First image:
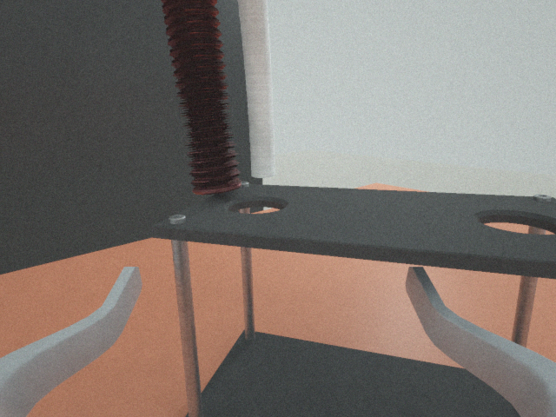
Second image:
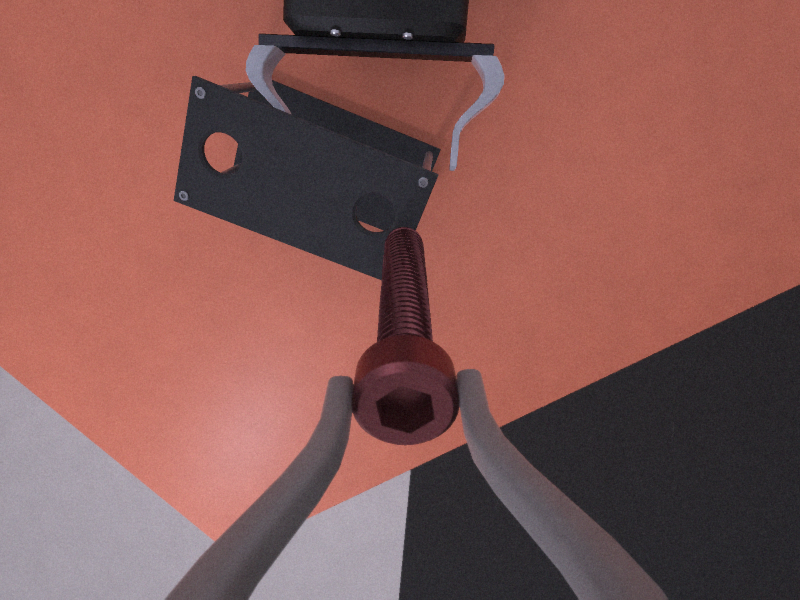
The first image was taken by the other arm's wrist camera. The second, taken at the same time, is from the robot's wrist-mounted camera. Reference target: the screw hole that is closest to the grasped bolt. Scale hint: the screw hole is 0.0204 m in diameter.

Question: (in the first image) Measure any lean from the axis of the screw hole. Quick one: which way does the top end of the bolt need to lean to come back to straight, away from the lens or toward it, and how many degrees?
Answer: Toward the lens, 3°
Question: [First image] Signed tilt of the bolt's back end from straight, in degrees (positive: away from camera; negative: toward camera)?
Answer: +3°
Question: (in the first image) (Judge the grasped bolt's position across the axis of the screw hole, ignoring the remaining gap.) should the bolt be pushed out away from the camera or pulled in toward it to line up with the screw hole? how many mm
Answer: pulled in toward the camera, 15.2 mm
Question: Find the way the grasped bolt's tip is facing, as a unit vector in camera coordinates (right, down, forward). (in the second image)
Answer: [0.00, -0.48, 0.88]
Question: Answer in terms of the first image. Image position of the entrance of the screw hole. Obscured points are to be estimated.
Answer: (256, 204)
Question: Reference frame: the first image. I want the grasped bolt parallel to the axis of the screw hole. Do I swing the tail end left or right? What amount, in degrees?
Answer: 5 degrees right
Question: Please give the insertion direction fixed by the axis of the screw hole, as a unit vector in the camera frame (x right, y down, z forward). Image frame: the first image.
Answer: [0.03, 0.97, 0.25]
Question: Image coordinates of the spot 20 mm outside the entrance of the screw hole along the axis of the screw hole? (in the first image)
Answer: (254, 148)
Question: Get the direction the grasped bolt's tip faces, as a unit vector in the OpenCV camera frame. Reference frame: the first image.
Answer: [0.11, 0.97, 0.21]
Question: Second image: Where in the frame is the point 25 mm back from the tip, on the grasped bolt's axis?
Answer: (404, 264)
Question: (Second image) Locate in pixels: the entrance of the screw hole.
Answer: (374, 215)
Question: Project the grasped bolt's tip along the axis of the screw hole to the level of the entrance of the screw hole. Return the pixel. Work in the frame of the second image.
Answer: (404, 242)
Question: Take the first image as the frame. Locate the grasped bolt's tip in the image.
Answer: (217, 189)
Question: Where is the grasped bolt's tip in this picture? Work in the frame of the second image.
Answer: (404, 244)
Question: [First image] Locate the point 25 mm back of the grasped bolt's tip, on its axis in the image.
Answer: (207, 124)
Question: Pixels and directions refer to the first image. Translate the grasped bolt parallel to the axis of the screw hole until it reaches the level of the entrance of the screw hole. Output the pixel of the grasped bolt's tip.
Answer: (218, 196)
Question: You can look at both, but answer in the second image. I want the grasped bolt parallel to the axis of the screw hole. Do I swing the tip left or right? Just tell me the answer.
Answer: right
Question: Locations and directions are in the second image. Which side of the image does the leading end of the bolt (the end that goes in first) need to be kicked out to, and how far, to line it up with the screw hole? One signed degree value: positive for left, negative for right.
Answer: -5°
